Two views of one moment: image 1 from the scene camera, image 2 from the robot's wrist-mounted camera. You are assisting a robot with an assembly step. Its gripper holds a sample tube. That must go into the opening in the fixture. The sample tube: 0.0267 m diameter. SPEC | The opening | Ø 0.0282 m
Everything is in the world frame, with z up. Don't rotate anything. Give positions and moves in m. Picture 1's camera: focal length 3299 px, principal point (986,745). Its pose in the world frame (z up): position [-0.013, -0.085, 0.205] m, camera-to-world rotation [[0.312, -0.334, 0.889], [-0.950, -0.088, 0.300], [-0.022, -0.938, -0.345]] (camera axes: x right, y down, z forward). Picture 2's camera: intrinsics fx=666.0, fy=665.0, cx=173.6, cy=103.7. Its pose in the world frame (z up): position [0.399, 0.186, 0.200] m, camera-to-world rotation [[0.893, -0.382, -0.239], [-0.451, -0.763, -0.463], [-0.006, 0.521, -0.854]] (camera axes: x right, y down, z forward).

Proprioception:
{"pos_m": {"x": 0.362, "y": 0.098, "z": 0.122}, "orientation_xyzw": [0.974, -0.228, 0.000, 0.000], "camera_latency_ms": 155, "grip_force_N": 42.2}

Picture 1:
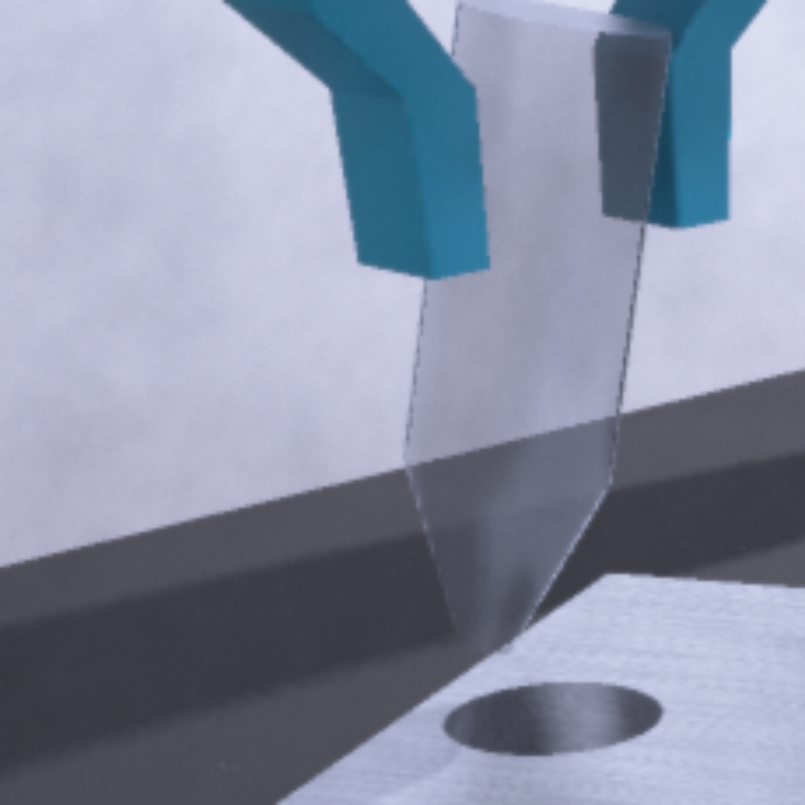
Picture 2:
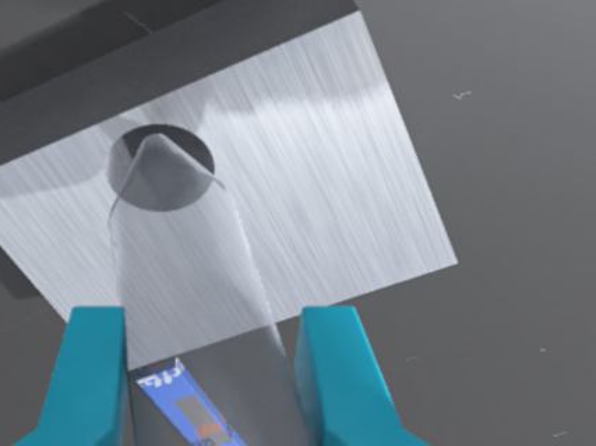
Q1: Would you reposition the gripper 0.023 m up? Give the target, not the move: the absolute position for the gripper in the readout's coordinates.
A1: {"x": 0.362, "y": 0.098, "z": 0.145}
